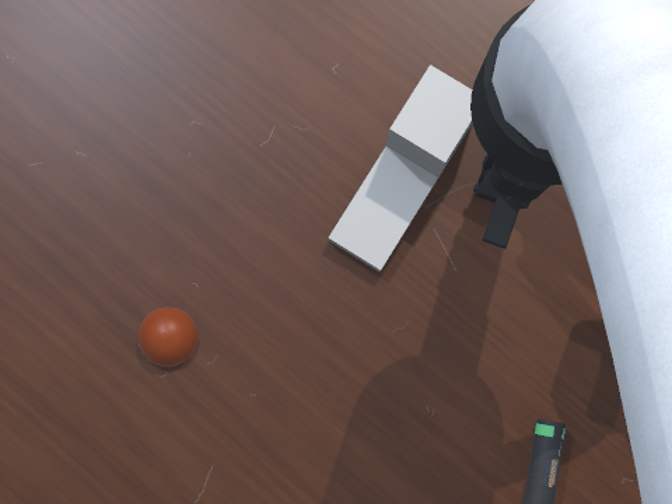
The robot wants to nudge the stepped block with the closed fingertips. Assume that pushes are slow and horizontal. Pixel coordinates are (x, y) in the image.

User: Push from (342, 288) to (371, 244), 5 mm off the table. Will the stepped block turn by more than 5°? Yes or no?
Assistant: No
